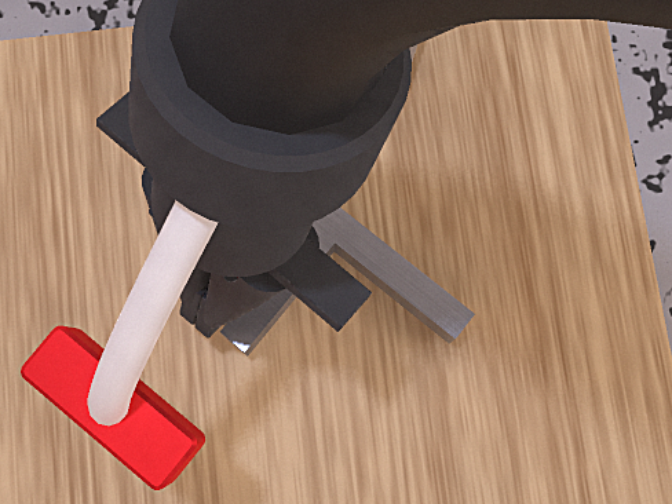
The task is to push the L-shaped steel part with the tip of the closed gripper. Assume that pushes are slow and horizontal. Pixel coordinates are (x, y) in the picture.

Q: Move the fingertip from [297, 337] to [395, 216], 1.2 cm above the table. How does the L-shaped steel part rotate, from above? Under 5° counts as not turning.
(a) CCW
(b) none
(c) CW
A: b
